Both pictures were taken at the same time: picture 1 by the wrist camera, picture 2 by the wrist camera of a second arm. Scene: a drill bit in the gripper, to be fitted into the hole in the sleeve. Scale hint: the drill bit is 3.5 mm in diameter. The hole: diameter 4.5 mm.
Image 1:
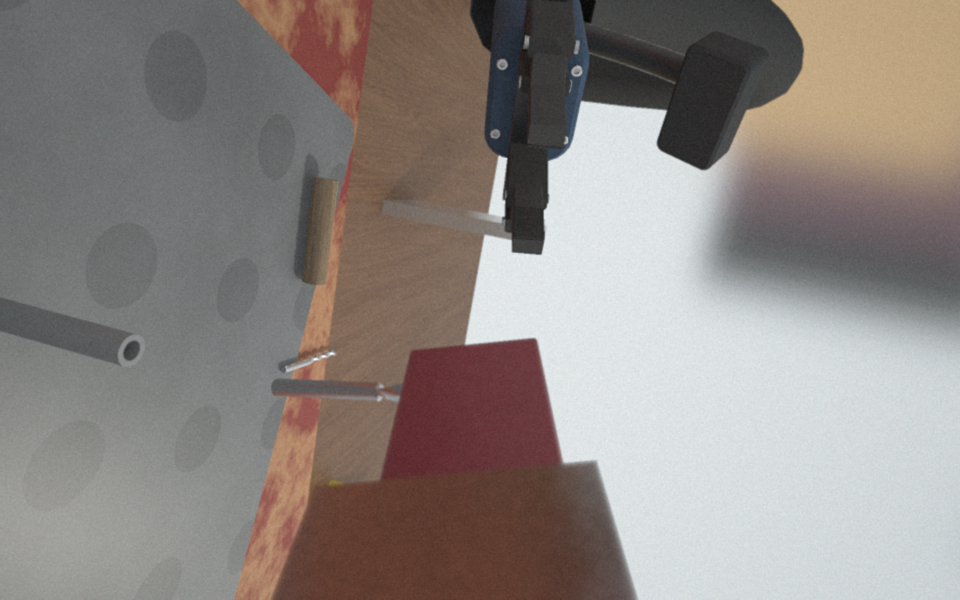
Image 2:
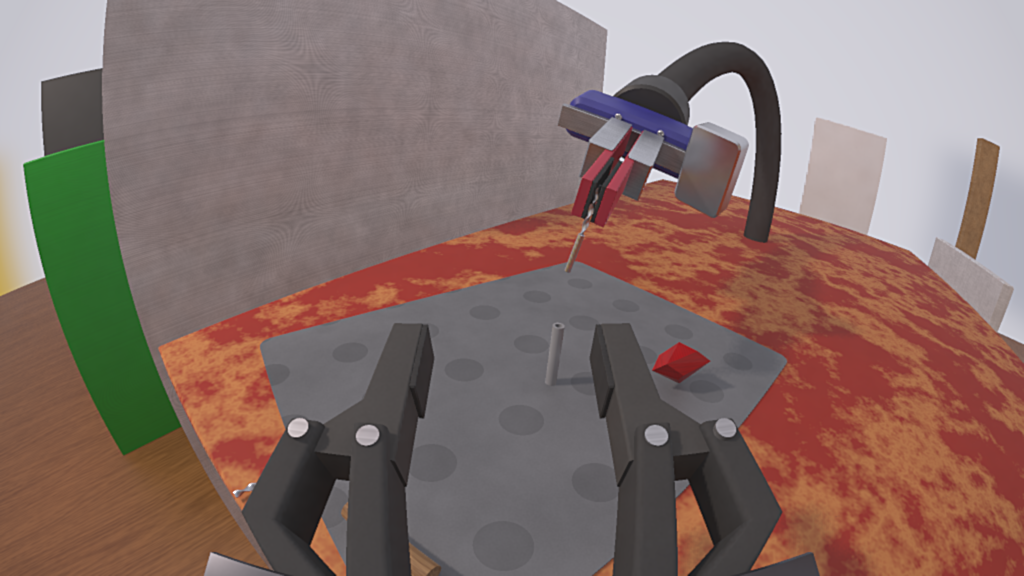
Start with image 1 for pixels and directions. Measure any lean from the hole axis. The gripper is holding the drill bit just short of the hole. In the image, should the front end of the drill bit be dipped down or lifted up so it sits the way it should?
up
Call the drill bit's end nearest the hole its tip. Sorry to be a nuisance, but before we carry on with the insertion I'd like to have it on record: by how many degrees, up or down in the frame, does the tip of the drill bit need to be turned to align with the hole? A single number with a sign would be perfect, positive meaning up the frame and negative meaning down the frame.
+11°
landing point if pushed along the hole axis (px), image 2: (560, 325)
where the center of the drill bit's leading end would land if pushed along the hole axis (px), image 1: (130, 347)
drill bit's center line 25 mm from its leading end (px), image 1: (388, 392)
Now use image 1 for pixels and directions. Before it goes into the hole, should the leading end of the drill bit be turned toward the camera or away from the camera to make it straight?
toward
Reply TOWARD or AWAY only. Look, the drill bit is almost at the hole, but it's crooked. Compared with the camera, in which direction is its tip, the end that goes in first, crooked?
AWAY
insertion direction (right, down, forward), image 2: [-0.06, 0.91, 0.41]
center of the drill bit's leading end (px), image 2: (567, 271)
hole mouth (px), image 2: (558, 325)
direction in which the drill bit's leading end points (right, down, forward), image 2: [-0.28, 0.83, 0.48]
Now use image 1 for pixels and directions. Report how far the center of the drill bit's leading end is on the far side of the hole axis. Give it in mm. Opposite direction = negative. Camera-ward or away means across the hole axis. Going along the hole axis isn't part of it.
-0.7
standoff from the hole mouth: 34.7 mm
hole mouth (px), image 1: (131, 350)
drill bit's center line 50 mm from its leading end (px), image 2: (599, 188)
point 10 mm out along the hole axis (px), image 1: (171, 361)
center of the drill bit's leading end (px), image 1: (275, 387)
